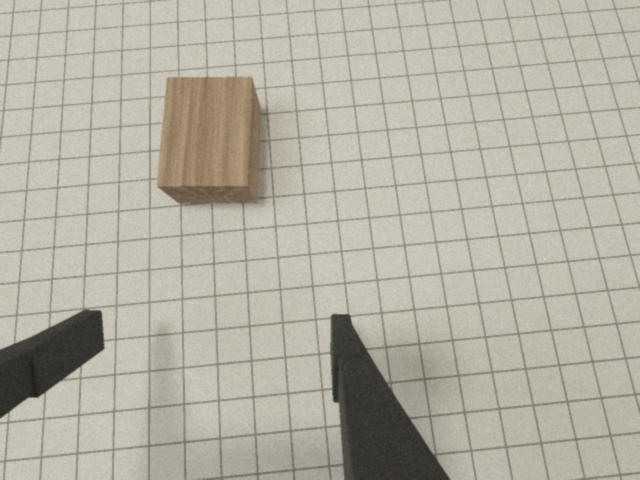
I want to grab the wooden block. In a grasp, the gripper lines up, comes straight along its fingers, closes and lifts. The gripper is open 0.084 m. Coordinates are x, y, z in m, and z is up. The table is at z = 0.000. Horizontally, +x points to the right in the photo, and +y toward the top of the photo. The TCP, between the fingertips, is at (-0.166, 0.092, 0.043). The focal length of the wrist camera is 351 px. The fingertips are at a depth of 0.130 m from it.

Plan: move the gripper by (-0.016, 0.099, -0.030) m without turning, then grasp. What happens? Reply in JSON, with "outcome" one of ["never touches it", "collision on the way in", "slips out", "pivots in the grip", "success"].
{"outcome": "success"}

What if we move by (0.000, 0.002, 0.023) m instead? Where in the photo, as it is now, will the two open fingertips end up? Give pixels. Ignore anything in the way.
(61, 327) and (332, 331)

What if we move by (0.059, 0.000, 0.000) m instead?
(262, 329) and (489, 333)

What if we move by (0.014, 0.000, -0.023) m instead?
(168, 327) and (361, 330)

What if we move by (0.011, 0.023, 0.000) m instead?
(141, 267) and (359, 270)

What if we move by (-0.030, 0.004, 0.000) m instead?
(25, 318) and (249, 322)

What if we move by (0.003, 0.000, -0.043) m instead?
(161, 326) and (333, 328)
